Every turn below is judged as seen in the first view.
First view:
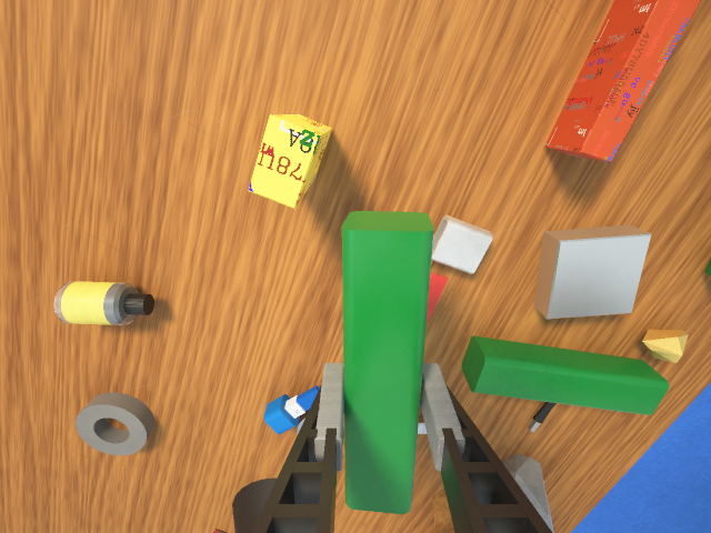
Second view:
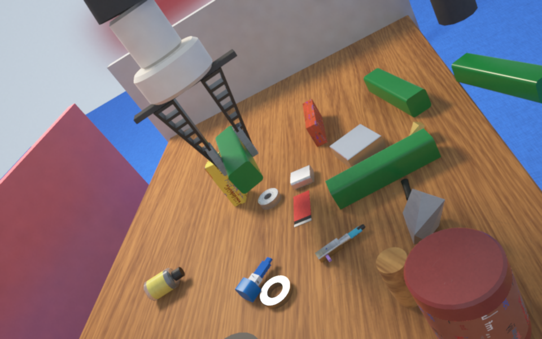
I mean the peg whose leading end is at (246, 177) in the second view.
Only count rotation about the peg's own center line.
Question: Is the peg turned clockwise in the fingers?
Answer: Yes
